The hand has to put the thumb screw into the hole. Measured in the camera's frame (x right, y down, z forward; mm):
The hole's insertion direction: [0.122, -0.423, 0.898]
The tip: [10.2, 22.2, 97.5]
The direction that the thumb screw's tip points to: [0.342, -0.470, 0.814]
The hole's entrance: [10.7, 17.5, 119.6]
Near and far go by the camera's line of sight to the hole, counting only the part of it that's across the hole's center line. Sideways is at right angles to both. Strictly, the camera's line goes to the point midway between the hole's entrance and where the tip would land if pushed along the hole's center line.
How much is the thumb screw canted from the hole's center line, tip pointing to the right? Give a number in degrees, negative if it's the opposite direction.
13
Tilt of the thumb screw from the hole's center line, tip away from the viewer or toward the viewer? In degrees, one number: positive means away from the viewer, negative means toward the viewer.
-5
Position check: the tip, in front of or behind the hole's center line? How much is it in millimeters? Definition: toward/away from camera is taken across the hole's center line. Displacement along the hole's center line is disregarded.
in front, 5.2 mm
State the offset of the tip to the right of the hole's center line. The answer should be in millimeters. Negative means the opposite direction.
2.2
